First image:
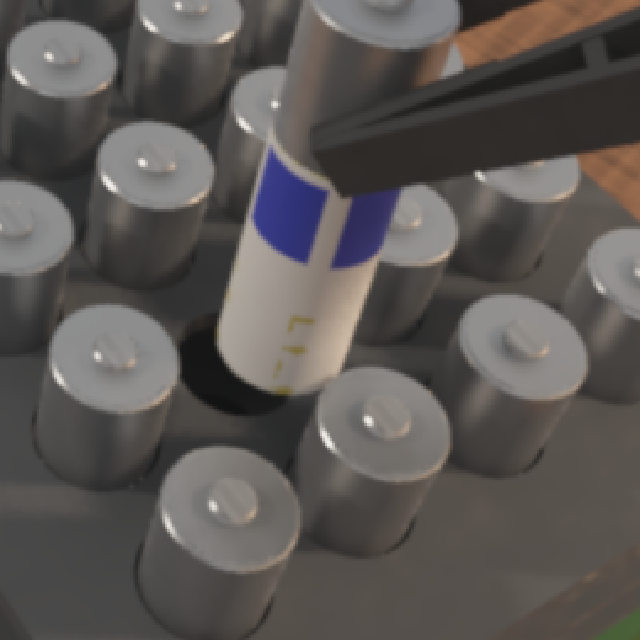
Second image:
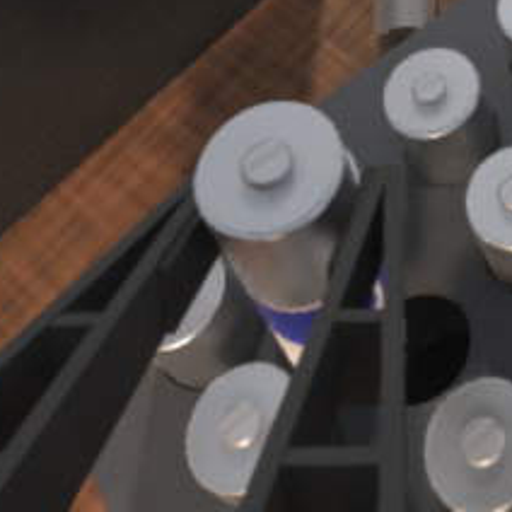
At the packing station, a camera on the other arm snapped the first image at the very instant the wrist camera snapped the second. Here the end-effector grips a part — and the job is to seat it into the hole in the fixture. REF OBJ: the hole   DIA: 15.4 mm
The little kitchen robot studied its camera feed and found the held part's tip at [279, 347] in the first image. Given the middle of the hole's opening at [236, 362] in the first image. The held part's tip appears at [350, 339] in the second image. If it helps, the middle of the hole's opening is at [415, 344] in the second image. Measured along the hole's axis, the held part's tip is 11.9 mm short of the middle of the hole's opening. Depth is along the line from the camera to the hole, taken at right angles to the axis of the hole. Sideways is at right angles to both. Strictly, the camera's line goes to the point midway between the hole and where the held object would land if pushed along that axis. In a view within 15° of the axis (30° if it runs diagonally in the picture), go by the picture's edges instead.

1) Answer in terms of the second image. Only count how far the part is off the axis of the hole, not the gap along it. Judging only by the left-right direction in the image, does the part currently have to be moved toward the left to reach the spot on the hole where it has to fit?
No
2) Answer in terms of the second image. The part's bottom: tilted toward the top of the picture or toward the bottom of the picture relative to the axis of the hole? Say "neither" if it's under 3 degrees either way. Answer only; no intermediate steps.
neither
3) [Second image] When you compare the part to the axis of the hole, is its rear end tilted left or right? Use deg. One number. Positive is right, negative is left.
6
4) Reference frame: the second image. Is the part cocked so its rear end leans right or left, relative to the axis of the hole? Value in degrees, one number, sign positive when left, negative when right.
-6
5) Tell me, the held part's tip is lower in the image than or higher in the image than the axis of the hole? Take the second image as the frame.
Lower
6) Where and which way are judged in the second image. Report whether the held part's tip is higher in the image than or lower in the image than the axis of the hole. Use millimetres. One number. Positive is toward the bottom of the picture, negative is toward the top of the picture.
2.8
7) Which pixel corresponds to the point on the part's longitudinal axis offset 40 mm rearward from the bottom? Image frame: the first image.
[360, 79]
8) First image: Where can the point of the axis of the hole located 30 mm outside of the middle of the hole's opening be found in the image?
[288, 205]
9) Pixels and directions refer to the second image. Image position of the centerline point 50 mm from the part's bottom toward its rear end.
[268, 166]
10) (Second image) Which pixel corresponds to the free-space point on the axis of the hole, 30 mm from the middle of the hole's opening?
[360, 263]
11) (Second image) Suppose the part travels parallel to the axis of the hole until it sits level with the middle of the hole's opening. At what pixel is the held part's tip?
[373, 367]
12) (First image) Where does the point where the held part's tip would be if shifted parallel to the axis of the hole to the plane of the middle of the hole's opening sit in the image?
[258, 404]
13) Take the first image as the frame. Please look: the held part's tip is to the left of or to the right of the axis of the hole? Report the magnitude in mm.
Right, 4.1 mm
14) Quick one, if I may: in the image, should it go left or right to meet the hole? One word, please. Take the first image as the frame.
left
